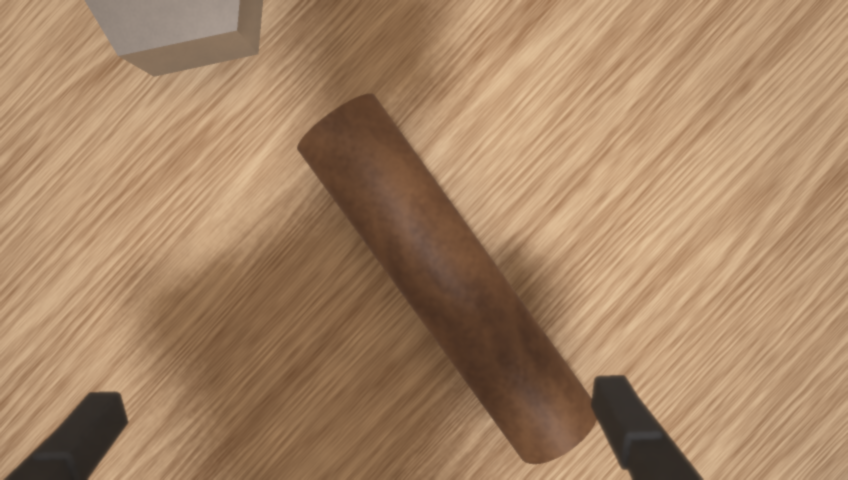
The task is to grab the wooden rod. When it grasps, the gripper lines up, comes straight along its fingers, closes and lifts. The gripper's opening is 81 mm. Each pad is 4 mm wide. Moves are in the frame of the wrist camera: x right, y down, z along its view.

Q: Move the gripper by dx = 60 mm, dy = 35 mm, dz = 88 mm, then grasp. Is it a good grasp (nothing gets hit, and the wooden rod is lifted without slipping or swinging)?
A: No

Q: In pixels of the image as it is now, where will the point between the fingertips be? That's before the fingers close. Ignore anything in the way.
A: [568, 425]

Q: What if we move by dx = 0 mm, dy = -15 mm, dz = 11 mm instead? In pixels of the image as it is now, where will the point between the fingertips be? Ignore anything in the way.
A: [367, 306]

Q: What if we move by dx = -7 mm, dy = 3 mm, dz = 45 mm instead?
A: [356, 359]
